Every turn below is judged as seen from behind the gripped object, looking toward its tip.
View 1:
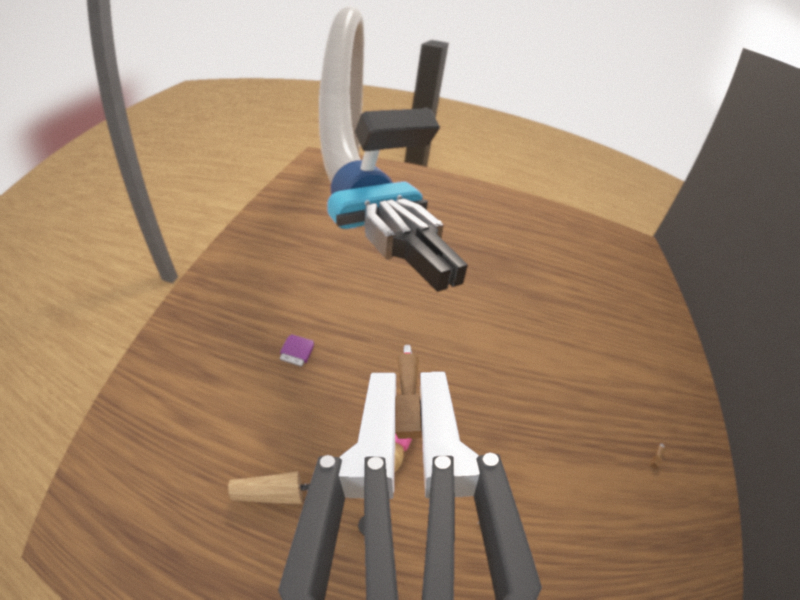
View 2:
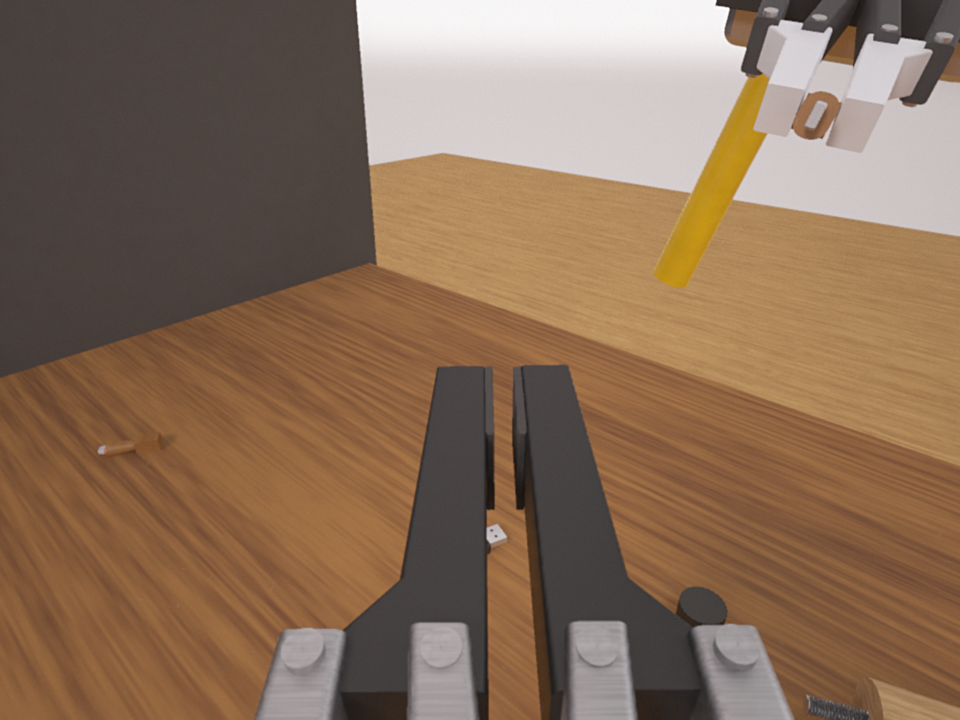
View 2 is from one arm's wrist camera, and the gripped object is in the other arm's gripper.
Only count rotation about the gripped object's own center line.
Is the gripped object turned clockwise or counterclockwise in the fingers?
counterclockwise
